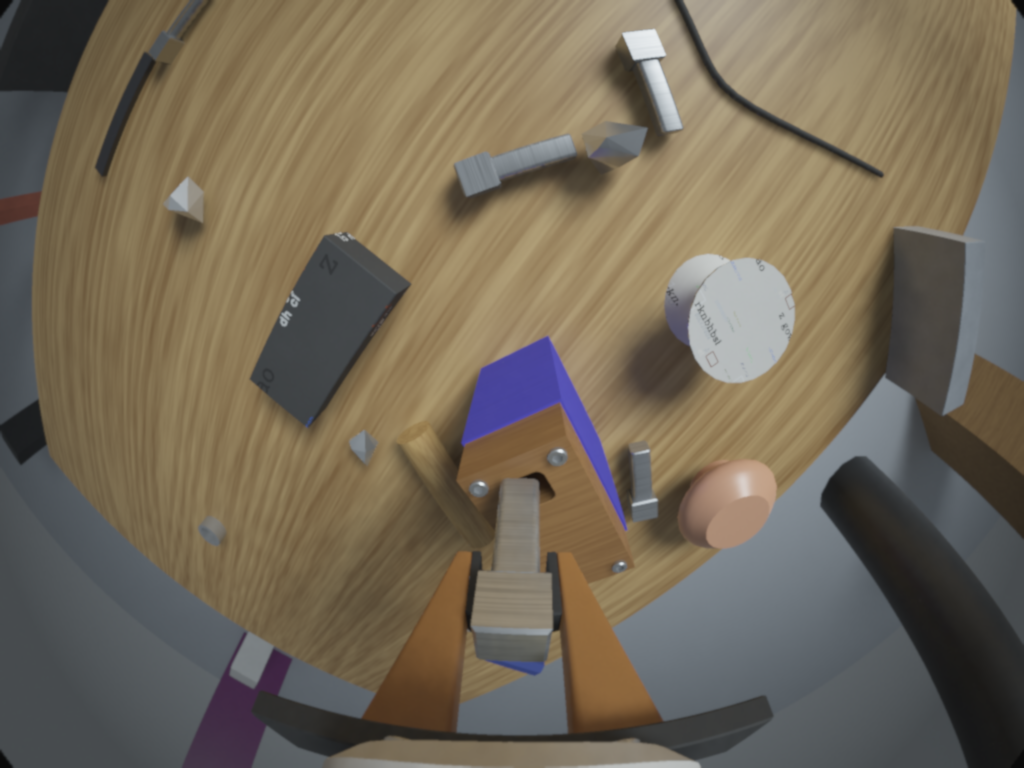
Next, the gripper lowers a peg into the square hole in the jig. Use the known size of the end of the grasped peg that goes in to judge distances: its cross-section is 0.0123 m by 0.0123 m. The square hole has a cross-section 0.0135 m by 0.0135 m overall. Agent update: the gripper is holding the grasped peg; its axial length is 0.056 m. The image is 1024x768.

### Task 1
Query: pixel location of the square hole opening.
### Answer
(531, 491)

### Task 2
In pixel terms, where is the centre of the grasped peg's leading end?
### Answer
(519, 491)

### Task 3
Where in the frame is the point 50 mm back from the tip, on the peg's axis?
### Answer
(512, 627)

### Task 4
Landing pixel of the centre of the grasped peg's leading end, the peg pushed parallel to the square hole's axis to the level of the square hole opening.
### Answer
(519, 486)

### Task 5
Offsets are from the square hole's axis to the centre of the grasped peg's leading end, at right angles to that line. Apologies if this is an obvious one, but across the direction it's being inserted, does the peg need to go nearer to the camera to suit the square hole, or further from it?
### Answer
further

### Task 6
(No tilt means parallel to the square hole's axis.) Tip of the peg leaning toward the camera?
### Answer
Yes

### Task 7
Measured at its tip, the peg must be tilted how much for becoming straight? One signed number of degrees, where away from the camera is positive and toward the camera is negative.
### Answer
+2°

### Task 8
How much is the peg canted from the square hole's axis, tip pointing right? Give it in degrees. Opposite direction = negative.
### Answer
1

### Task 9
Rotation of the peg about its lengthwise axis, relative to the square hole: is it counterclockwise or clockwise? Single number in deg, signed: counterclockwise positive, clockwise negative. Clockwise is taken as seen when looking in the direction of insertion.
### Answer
-28

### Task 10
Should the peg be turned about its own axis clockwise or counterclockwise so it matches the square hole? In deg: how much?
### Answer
Counterclockwise, 28°
